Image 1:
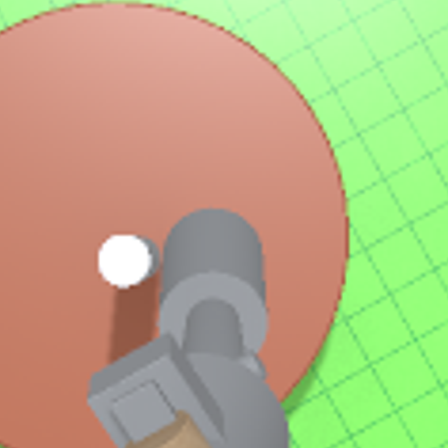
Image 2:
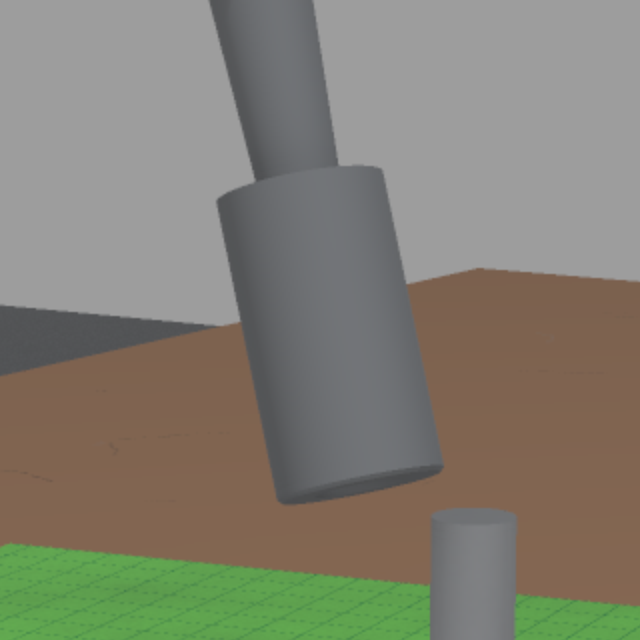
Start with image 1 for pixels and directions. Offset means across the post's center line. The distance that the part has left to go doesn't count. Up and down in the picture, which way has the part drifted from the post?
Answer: Up

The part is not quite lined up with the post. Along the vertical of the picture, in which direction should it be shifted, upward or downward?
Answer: Downward

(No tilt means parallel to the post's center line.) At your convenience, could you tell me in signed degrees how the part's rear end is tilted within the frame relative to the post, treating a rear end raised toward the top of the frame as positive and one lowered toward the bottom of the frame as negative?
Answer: -20°

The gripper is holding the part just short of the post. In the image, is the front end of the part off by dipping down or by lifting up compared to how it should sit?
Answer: up

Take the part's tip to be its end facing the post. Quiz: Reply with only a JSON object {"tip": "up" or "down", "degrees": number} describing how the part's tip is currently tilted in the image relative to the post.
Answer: {"tip": "up", "degrees": 20}

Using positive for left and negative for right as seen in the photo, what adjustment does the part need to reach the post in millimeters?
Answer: +11 mm
